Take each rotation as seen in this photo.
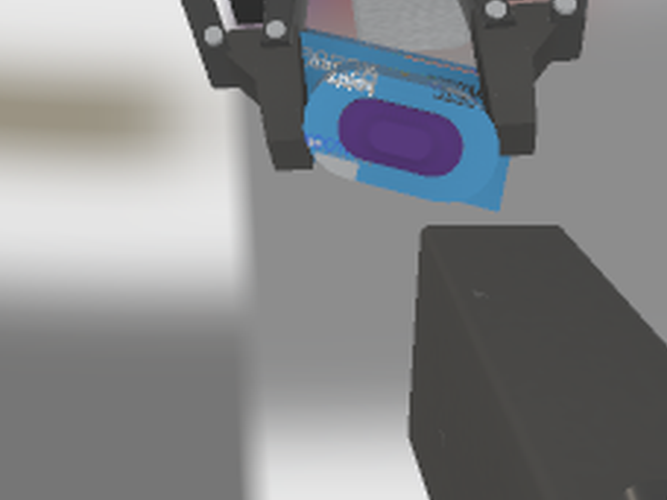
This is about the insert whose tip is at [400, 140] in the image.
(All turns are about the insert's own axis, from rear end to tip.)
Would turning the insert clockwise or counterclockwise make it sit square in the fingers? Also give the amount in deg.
Counterclockwise, 18.5°
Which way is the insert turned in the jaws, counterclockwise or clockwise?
Clockwise
